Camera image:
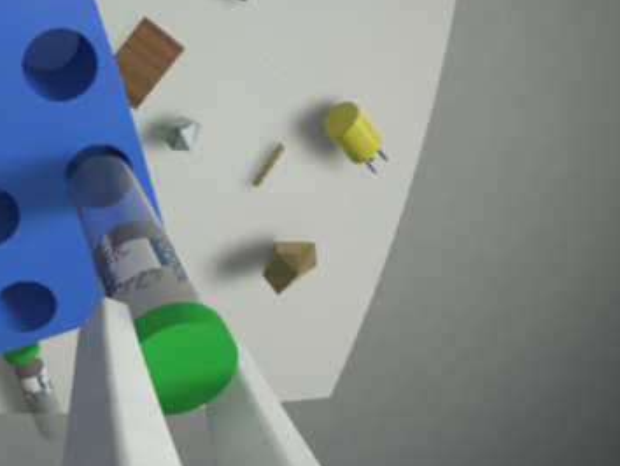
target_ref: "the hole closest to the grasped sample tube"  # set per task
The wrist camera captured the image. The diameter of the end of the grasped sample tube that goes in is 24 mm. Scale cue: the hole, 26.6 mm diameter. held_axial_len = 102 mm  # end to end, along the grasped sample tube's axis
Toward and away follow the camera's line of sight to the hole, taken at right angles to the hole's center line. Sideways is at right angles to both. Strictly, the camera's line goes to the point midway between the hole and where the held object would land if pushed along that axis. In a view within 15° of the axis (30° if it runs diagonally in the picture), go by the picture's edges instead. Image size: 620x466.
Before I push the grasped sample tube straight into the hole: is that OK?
Yes. It's lined up and straight, so guide it straight in.

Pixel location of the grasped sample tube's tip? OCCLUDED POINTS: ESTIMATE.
[101, 184]

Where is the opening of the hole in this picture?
[98, 177]

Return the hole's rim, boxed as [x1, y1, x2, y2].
[63, 144, 133, 208]

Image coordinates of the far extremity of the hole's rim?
[111, 205]

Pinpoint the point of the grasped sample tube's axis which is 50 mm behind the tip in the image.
[132, 256]

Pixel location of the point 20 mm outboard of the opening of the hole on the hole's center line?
[108, 200]

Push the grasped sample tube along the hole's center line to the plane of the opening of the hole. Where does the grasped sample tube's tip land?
[98, 177]

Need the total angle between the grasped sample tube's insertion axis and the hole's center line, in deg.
0.4°
